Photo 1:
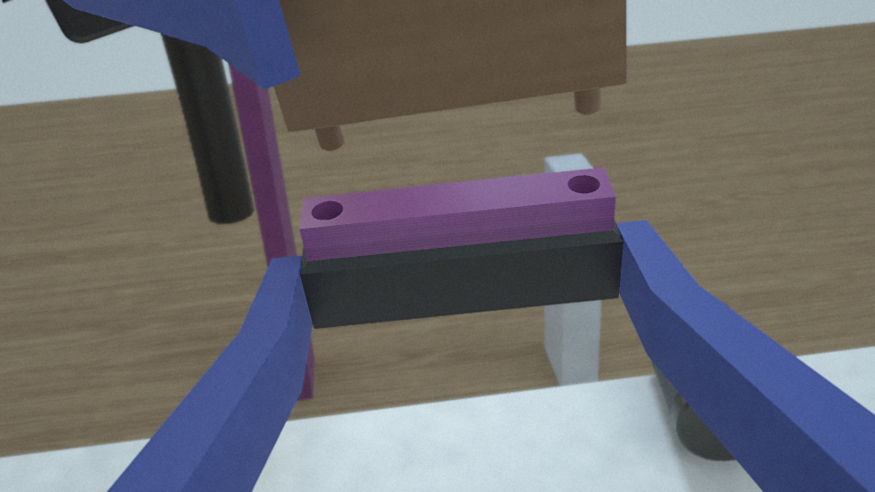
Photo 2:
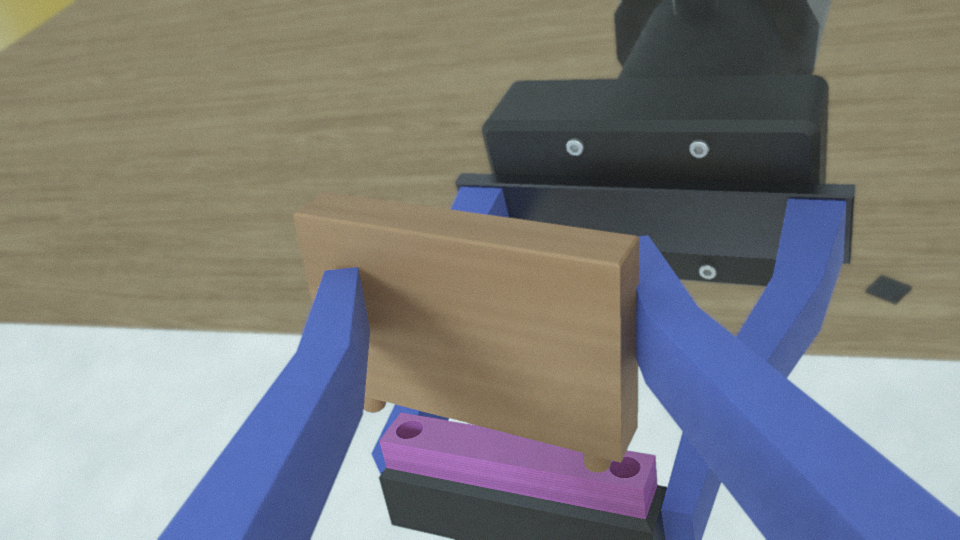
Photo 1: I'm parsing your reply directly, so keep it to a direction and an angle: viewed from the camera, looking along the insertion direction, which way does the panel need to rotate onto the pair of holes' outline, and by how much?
counterclockwise 3°
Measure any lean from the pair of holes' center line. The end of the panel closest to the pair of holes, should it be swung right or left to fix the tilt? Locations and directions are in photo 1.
It should be swung left.
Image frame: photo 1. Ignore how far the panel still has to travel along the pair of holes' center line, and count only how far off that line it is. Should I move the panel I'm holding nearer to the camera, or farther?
I should move it nearer.
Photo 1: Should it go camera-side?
Yes.
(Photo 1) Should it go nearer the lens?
Yes
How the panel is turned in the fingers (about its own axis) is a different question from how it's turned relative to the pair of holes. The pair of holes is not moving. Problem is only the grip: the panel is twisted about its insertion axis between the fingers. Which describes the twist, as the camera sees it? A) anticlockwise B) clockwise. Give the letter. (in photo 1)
B
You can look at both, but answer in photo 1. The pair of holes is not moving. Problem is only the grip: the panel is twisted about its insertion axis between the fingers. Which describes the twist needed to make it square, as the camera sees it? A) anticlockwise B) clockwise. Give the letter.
A
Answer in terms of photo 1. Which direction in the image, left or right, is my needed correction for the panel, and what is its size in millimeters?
Left, 2 mm
